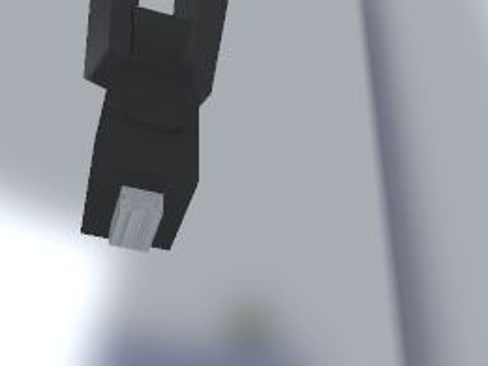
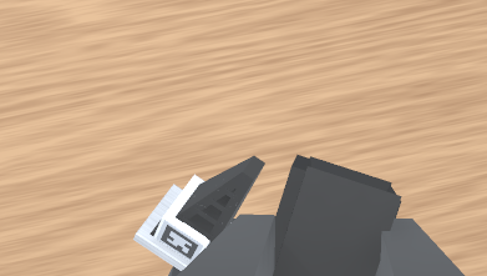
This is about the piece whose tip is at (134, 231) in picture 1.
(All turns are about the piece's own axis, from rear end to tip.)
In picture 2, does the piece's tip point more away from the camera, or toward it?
Away
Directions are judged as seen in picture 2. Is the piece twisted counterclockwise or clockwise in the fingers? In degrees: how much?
Clockwise, 16.3°
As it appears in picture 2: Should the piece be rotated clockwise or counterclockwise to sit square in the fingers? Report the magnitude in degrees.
Counterclockwise, 16.3°
